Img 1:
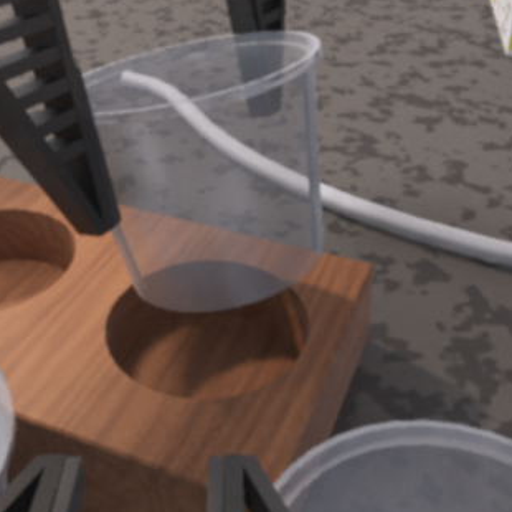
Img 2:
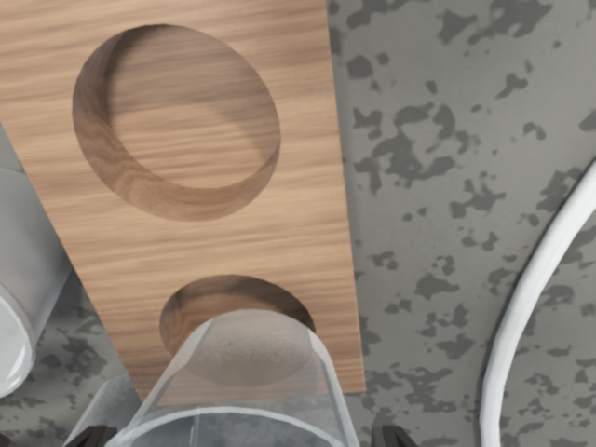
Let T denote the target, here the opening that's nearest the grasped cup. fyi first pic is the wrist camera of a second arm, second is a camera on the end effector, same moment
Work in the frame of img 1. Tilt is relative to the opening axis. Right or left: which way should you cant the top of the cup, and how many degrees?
Right, 11 degrees

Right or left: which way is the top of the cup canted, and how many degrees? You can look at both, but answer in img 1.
Left, 11 degrees

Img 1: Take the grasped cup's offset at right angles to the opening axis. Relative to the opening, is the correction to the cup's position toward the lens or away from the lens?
Toward the lens

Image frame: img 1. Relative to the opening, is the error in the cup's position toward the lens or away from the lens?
Away from the lens

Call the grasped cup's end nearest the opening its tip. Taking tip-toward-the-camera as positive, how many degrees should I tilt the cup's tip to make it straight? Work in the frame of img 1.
-9 degrees

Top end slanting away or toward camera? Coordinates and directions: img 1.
away
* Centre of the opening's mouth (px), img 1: [207, 321]
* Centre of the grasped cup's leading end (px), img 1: [227, 258]
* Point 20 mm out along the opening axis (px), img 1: [204, 240]
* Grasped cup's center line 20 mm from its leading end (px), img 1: [206, 167]
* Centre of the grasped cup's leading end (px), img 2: [254, 379]
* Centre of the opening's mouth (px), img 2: [237, 335]
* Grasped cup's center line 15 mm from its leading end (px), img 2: [248, 424]
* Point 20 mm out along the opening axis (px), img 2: [225, 399]
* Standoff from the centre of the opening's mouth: 12.9 mm
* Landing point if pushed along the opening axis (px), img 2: [259, 340]
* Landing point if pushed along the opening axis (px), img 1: [228, 307]
